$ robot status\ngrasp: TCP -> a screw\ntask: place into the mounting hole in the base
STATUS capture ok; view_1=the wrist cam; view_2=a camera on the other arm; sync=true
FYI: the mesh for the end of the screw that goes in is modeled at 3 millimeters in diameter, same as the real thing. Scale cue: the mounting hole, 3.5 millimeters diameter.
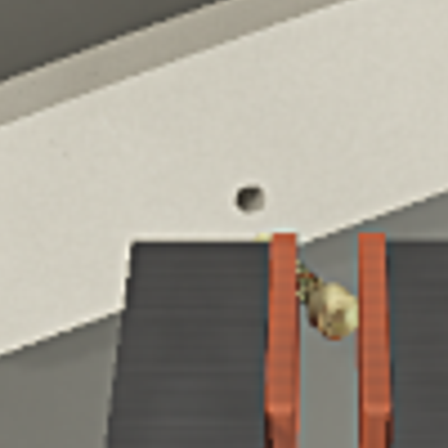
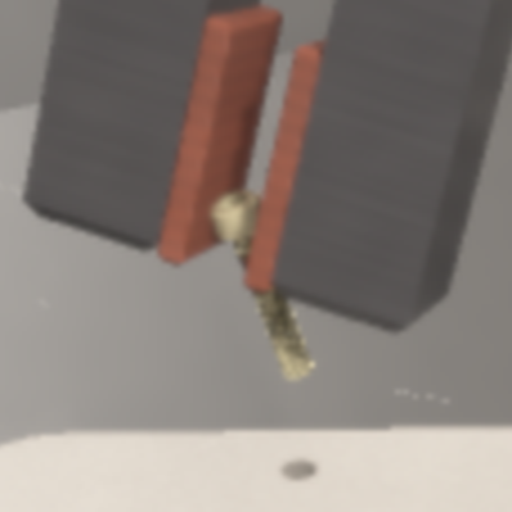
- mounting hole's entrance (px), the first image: [251, 199]
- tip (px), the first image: [260, 246]
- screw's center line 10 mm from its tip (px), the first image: [305, 286]
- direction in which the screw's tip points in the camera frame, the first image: [-0.49, -0.40, 0.78]
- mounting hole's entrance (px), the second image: [298, 470]
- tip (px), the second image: [299, 371]
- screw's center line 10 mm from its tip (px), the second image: [262, 275]
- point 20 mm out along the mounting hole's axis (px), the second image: [283, 280]
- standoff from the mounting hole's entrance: 10.8 mm
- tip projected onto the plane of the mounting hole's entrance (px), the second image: [307, 471]
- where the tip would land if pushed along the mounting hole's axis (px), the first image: [243, 200]
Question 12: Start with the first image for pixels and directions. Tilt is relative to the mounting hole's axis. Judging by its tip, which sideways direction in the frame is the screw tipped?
Left
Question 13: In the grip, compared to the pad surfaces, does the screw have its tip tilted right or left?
left
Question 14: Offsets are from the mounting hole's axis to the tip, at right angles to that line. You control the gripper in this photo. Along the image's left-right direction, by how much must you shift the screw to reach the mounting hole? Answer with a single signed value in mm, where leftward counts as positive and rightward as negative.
-0.8 mm
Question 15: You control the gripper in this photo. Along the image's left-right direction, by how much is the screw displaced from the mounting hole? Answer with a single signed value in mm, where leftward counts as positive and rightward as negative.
+0.8 mm
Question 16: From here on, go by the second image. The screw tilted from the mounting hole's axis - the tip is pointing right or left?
right
